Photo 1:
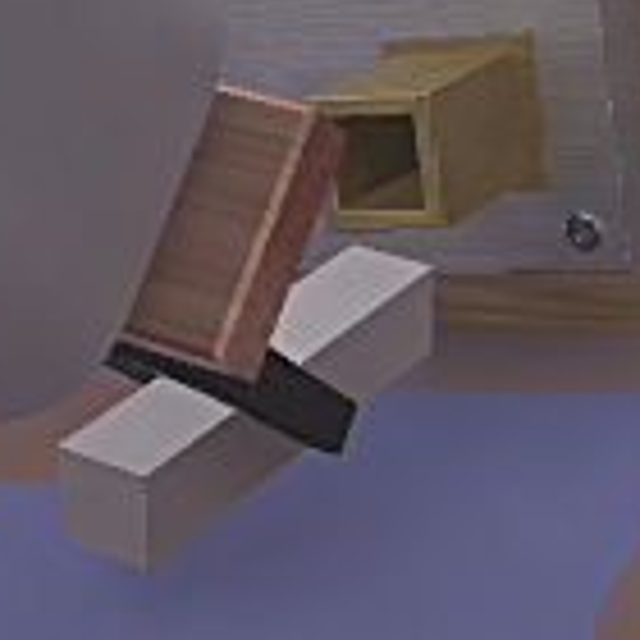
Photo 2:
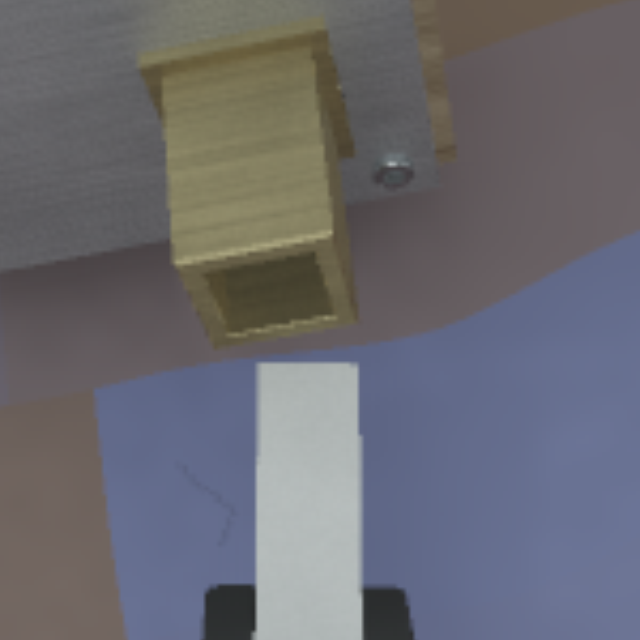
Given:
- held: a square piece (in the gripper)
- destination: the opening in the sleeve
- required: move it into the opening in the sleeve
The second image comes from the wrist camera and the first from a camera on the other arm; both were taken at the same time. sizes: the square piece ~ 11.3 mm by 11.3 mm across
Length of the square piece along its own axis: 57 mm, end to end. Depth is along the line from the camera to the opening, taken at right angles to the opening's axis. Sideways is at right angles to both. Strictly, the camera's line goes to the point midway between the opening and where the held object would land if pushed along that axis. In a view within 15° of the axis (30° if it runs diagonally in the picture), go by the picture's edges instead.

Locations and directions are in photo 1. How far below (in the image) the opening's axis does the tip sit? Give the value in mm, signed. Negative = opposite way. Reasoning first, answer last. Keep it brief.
Tip at (392,297), opening at (374,163)
Gap along the axis ≈ 1.3 mm
Pushed straight in, it lands at (397,294)
Its miss has a component of 123.5 px toward the bottom of the picture
Scale that way ≈ 8.25 px/mm
Offset = 123.5 / 8.25 = 15.0 mm
Answer: 15.0
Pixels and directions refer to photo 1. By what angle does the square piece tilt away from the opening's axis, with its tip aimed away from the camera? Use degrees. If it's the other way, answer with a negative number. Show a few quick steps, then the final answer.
Tip at (392,297)
50 mm back along its center line: (145,477)
If it were straight, that would be at (180,435)
The difference has a component of 54.5 px further from the camera
At about 7.47 px/mm, that's 54.5 / 7.47 = 7.3 mm
Its tail end leans asin(7.3 / 50) = 8° that way, so its tip points nearer to the camera
Answer: -8
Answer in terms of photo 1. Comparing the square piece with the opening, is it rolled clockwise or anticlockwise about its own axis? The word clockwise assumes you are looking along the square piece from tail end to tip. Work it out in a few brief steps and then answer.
Across its tip, its midline runs from (392,338) to (392,255)
Matched to the opening, that would run from (401,340) to (384,253)
So it's rolled about 13° clockwise
Answer: clockwise
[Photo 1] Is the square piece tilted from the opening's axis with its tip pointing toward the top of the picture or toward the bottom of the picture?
up
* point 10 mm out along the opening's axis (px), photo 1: (336,184)
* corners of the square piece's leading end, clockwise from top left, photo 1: (353,244), (433,266), (432,350), (353,326)
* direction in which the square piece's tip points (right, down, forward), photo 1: [0.58, -0.33, 0.75]
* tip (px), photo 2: (306,384)
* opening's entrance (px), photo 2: (270,296)
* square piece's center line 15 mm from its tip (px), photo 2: (306,504)
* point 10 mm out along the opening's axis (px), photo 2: (278,375)
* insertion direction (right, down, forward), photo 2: [-0.10, -0.90, 0.43]
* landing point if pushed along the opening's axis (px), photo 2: (305,374)
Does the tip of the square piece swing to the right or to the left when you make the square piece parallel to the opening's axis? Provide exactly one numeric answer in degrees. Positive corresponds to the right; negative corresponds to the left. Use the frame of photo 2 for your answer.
-6
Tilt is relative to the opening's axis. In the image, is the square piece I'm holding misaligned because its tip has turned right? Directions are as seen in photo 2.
Yes
